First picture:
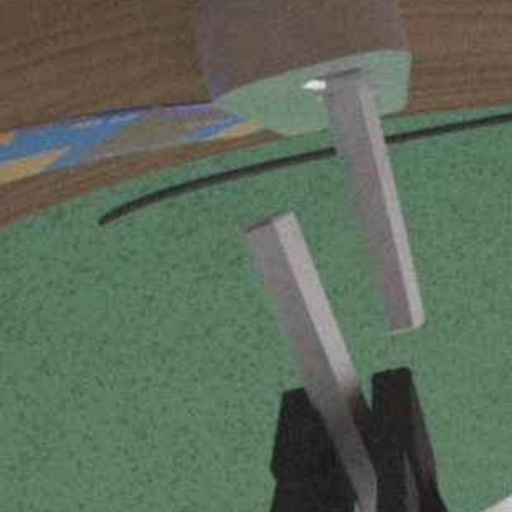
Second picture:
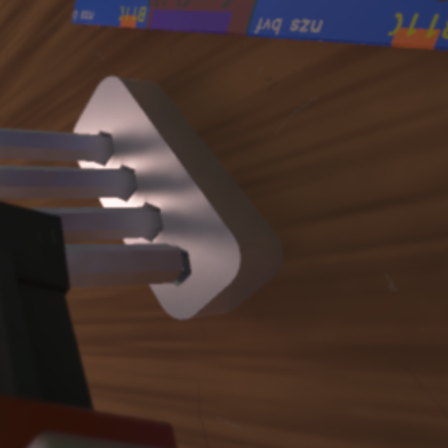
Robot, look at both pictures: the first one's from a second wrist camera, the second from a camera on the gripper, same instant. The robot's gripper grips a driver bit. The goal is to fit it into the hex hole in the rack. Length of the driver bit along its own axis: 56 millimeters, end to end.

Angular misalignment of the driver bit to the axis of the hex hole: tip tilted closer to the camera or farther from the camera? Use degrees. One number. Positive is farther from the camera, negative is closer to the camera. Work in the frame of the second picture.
-8

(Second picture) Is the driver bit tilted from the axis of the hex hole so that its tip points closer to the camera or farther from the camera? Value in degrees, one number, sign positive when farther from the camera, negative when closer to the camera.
-8

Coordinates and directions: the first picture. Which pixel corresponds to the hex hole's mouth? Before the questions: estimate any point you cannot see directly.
[338, 78]

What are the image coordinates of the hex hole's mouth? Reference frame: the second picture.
[175, 265]

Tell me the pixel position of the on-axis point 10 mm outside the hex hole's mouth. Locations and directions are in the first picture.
[353, 137]

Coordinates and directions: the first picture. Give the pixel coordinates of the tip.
[263, 219]

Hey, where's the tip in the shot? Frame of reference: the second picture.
[171, 263]

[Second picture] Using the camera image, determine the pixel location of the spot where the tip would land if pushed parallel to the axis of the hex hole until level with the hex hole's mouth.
[231, 258]

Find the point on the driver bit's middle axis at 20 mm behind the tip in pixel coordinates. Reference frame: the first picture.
[312, 339]

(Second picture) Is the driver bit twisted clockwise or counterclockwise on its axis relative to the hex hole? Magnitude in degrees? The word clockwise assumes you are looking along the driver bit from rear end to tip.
3° counterclockwise

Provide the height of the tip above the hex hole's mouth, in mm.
19

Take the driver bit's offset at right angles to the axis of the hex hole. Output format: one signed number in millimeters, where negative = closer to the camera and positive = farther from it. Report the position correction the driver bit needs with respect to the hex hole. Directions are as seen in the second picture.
17

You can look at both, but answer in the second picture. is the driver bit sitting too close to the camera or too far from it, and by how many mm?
too close to the camera, 17 mm

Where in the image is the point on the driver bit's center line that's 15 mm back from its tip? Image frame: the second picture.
[111, 264]

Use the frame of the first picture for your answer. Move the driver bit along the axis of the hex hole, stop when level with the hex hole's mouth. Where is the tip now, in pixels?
[231, 96]

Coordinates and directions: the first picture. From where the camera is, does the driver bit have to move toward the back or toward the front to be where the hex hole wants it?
back

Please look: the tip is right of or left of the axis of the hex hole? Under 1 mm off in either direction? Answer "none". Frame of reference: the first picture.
left

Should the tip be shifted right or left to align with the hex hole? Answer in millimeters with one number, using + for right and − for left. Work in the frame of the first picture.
+16
